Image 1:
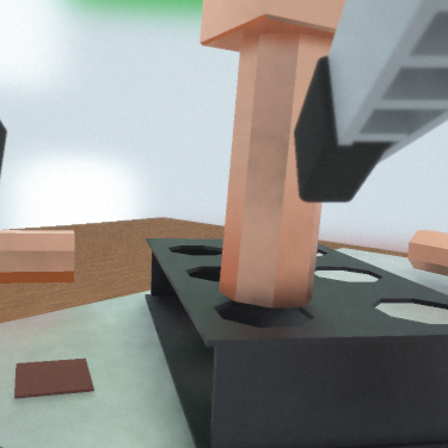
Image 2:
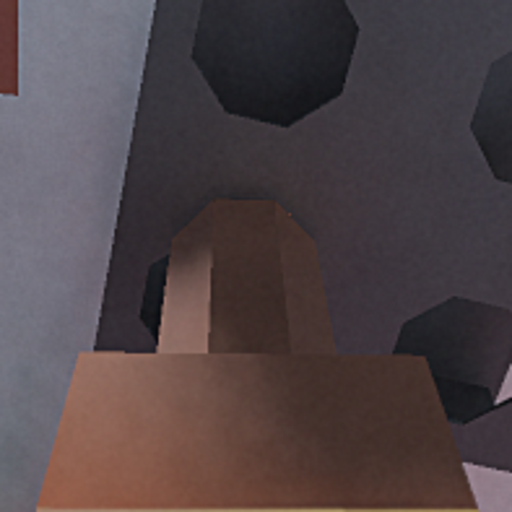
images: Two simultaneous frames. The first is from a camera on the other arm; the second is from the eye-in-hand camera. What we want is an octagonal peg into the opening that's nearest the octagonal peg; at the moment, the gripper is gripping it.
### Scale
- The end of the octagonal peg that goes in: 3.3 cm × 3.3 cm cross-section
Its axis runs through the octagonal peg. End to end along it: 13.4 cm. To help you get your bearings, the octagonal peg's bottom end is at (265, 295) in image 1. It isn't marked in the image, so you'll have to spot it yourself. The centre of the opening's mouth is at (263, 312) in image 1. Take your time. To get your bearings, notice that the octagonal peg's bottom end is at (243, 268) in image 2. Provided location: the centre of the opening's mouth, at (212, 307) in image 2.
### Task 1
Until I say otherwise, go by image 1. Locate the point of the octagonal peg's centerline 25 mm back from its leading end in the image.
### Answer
(271, 230)
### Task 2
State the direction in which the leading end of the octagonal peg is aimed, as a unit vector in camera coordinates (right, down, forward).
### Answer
[-0.08, 0.99, 0.12]
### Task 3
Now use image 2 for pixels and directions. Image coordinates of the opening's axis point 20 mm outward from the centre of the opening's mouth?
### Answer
(207, 343)
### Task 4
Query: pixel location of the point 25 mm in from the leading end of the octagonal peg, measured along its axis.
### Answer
(244, 312)
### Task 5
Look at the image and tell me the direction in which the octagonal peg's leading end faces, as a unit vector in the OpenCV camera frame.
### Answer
[-0.02, -0.52, 0.86]
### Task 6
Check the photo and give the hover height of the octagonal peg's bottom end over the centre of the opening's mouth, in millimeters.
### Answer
2.8
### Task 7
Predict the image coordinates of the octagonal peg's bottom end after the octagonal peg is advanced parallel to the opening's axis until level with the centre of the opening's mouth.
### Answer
(243, 263)
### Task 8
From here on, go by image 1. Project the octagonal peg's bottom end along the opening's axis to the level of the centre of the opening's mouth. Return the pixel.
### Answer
(264, 302)
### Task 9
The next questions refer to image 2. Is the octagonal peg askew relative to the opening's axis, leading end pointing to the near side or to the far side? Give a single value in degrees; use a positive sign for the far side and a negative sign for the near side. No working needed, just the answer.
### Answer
-0.4
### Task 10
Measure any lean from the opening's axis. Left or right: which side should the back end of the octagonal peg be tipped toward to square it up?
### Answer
Left
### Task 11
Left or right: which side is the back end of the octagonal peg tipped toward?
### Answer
Right
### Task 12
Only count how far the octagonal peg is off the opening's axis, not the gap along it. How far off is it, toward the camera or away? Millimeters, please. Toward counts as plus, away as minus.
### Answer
+12.0 mm
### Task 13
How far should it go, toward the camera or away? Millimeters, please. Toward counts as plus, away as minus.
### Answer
-12.0 mm
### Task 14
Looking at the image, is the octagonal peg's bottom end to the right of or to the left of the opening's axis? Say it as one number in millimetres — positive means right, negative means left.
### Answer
6.4
